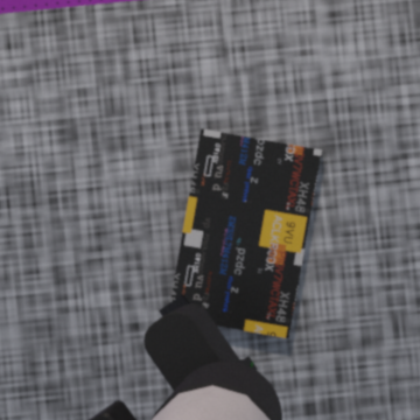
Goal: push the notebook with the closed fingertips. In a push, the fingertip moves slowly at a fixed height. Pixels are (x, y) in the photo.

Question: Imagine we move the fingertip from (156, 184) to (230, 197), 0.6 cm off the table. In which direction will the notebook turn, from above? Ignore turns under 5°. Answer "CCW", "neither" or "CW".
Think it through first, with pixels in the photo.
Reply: In the photo, it goes mostly right.
The center of mass is at (245, 233).
The push's line passes above the center of mass.
Pushing right, above the center of mass, turns it clockwise.
Answer: CW
